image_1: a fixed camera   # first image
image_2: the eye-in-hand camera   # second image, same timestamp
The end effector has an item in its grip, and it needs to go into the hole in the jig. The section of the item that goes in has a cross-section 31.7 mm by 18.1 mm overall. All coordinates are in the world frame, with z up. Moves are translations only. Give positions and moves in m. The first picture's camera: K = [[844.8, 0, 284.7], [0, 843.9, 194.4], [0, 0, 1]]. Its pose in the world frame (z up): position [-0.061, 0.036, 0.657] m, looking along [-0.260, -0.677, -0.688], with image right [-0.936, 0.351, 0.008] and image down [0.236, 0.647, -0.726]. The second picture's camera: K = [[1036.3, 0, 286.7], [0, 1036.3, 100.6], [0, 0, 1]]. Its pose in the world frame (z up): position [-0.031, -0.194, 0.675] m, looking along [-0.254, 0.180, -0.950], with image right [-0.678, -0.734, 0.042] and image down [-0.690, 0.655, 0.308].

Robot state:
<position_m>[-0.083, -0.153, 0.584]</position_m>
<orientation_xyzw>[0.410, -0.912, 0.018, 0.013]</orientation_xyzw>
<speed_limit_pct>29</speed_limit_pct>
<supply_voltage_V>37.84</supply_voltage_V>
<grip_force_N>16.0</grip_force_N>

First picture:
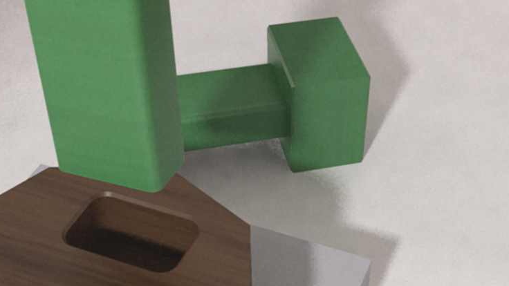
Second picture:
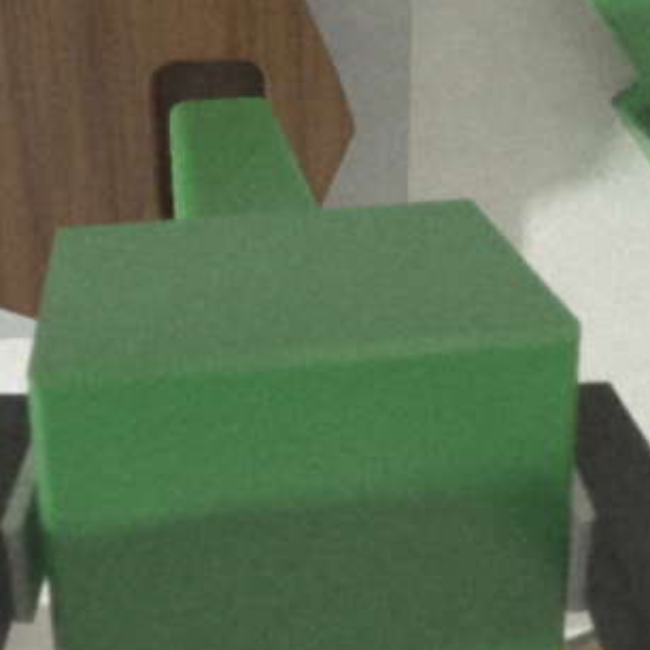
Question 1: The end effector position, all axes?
[-0.083, -0.153, 0.584]

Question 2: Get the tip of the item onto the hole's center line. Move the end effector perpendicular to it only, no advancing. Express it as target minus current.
[0.001, 0.003, 0.000]
